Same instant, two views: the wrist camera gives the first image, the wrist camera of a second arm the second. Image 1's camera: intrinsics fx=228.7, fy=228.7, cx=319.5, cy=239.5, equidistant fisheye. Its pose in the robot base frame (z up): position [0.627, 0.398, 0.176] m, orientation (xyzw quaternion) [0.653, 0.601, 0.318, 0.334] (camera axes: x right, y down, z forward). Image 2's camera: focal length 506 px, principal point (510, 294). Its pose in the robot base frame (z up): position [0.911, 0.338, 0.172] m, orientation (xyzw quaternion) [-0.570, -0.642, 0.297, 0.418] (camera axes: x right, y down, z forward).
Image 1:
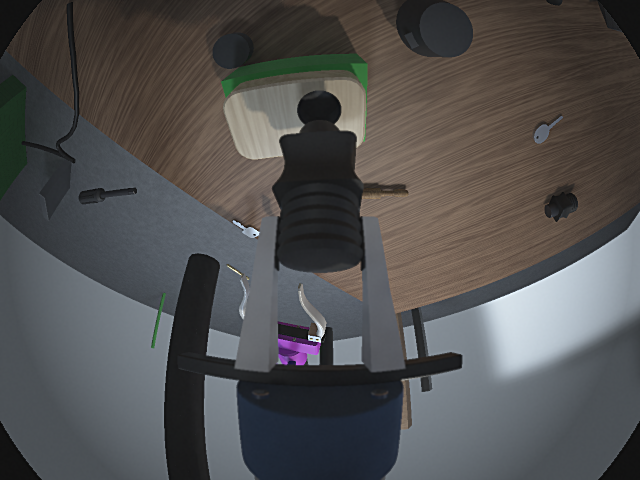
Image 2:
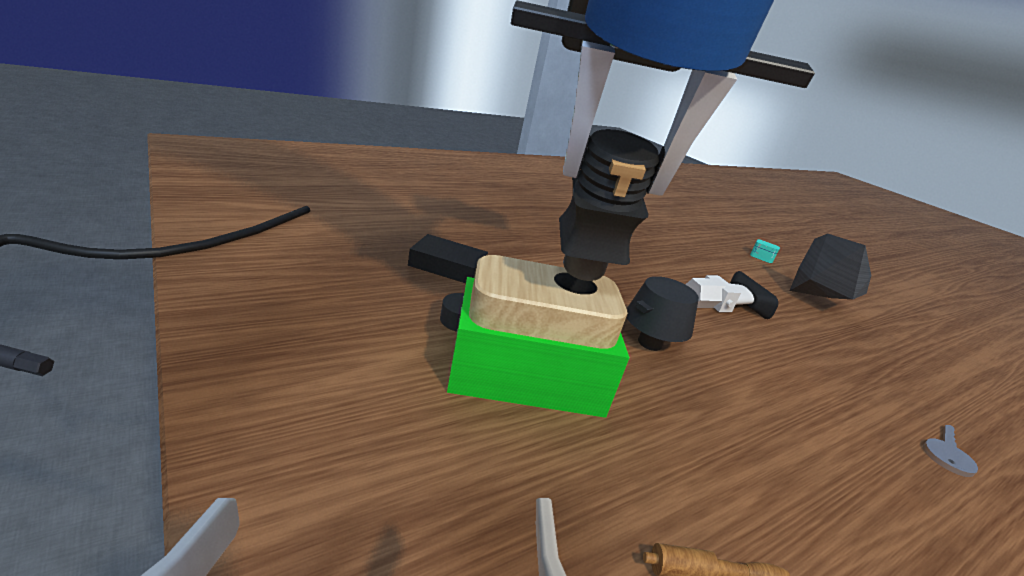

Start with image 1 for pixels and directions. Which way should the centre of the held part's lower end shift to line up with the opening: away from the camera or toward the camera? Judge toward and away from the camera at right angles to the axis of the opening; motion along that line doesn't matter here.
toward
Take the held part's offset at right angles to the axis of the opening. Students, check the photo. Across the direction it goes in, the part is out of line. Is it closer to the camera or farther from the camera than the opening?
Farther
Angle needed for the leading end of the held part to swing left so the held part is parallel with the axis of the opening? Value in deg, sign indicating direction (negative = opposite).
1
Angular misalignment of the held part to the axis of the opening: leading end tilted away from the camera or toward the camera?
toward
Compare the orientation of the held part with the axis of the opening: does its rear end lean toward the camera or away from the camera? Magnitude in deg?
12 degrees away
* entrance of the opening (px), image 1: (319, 110)
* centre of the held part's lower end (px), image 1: (319, 135)
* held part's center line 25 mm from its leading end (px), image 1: (319, 172)
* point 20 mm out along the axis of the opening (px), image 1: (319, 126)
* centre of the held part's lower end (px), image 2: (583, 267)
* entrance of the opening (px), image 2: (575, 283)
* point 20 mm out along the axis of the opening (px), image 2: (586, 248)
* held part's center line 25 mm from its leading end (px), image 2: (597, 225)
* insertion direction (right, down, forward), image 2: [-0.20, 0.86, 0.47]
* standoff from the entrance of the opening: 13.2 mm
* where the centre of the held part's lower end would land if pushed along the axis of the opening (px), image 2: (576, 290)
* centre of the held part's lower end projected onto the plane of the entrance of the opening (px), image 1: (319, 124)
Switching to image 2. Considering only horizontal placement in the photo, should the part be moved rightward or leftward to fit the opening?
It should be moved leftward.
